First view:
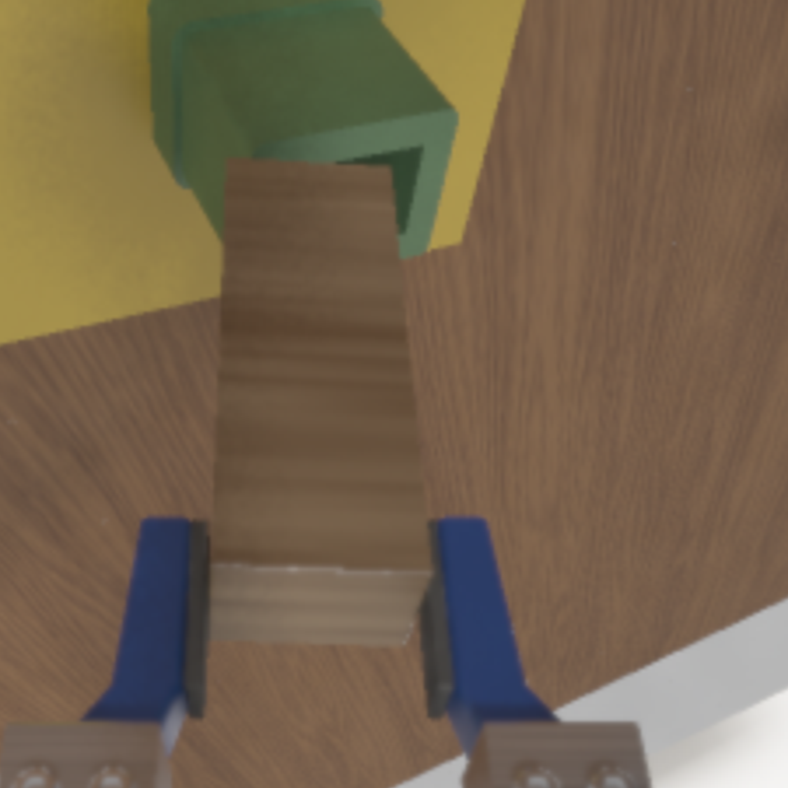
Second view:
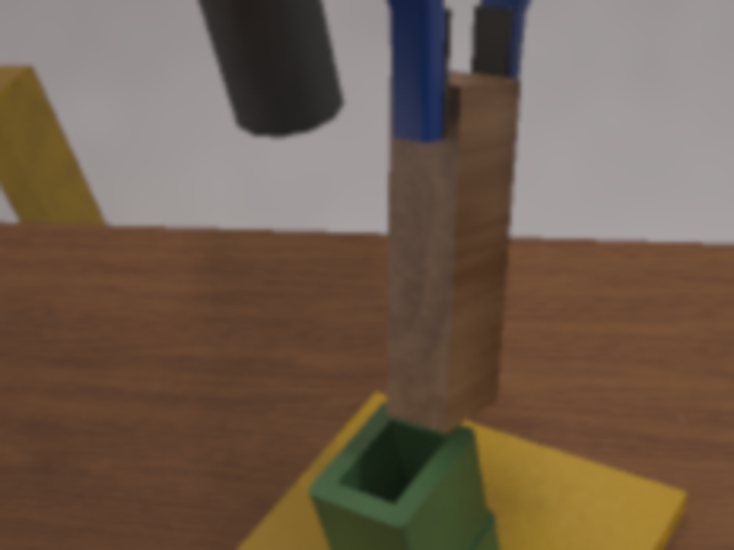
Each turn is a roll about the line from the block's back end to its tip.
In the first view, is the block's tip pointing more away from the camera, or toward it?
Away
